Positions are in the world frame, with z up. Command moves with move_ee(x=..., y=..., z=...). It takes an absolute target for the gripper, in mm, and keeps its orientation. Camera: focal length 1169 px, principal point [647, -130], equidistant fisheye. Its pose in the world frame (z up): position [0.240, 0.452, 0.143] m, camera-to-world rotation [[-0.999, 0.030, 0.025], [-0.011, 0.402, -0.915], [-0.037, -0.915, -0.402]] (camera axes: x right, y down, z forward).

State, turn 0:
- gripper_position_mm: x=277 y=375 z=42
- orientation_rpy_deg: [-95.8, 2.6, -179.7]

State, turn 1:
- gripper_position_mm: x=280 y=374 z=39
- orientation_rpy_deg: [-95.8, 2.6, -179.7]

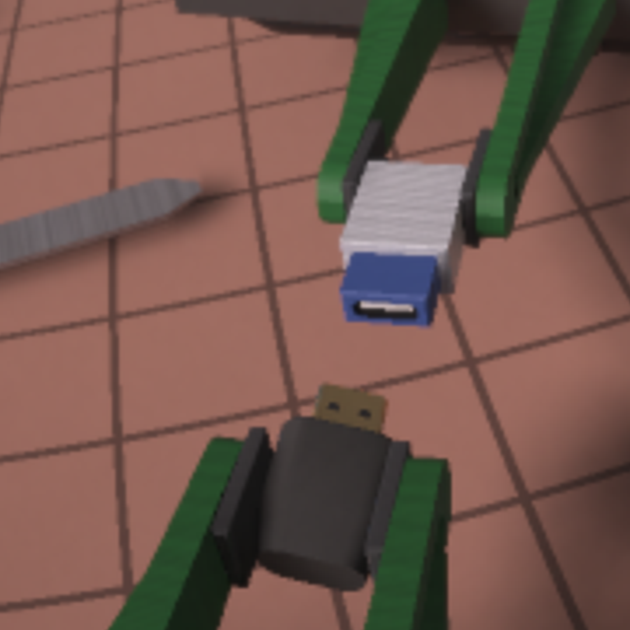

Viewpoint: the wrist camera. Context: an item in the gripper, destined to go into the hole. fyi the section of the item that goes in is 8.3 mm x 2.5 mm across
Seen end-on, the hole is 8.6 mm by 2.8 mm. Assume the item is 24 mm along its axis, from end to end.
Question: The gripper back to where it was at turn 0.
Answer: move_ee(x=277, y=375, z=42)

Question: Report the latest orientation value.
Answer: [-95.8, 2.6, -179.7]

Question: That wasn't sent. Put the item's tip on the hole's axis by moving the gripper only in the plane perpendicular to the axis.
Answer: move_ee(x=279, y=374, z=40)
